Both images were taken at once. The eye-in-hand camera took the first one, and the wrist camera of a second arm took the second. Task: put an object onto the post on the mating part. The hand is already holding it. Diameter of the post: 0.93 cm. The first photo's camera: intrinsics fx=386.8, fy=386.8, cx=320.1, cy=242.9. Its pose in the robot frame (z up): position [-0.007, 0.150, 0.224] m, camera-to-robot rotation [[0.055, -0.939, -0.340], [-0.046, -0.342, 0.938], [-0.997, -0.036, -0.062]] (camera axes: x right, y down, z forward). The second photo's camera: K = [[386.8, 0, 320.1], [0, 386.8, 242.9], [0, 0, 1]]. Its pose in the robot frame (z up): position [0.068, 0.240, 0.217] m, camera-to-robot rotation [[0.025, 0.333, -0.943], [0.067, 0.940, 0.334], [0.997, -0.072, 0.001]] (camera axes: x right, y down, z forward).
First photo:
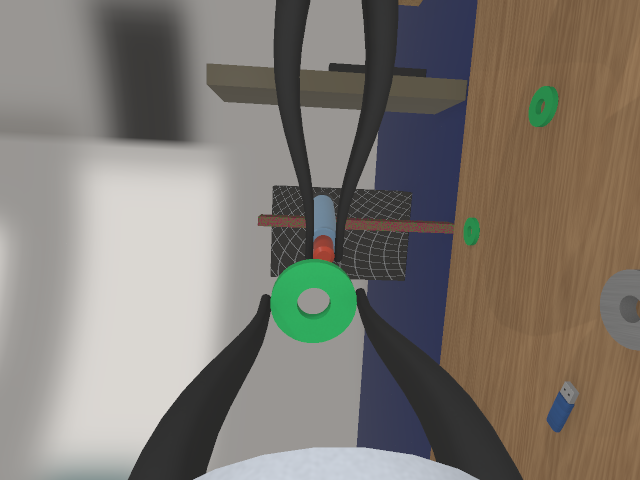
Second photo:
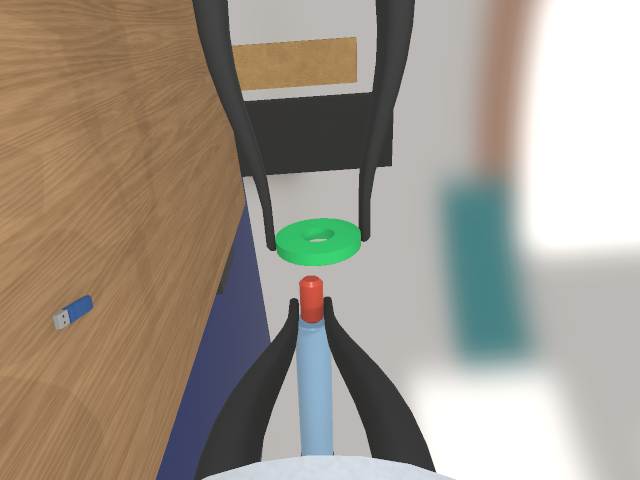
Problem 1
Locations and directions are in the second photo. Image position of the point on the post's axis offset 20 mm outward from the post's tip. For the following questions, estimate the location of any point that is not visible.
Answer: [309, 229]
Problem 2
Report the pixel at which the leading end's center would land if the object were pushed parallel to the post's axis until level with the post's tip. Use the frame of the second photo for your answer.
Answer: [319, 262]
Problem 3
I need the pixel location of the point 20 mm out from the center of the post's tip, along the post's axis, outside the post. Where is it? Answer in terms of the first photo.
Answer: [324, 277]
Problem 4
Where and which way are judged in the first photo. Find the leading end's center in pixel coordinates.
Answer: [313, 299]
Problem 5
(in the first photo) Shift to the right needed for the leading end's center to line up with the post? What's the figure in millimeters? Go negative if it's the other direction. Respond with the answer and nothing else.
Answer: 4.4
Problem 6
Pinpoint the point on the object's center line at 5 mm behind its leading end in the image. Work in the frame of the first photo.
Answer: [313, 303]
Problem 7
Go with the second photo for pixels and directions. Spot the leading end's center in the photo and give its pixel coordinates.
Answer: [318, 245]
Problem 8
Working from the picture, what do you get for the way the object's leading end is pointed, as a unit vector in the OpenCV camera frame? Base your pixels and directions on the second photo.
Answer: [0.07, 0.90, 0.43]
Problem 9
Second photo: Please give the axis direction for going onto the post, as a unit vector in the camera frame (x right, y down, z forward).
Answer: [0.03, 0.94, 0.33]
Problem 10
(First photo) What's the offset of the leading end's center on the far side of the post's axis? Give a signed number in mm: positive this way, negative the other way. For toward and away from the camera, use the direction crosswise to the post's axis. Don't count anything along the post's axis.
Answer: 15.8
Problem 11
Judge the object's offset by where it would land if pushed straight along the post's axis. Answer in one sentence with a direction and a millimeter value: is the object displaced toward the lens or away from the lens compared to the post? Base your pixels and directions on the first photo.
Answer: It is displaced 15.8 mm away from the lens.
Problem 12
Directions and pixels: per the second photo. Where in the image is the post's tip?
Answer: [310, 278]
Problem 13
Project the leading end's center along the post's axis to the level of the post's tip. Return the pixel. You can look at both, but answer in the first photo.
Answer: [313, 290]
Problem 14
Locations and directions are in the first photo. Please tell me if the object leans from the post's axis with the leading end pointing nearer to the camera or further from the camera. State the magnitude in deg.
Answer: 6 degrees further
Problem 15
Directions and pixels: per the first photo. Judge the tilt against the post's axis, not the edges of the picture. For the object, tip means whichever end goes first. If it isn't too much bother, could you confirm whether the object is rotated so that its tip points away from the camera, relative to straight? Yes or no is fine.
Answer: Yes
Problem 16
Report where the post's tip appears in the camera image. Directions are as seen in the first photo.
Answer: [323, 257]
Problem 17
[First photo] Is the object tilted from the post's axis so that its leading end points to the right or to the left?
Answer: Left
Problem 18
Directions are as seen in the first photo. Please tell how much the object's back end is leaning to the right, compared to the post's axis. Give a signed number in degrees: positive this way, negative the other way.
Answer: 3
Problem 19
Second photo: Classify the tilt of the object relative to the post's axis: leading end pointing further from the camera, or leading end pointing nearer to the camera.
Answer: Further
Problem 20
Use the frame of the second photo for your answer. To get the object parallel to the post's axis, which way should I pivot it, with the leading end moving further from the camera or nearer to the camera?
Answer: Nearer
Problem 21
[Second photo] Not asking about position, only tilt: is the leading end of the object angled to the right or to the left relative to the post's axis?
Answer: Right
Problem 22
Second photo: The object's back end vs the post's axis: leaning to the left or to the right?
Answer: Left
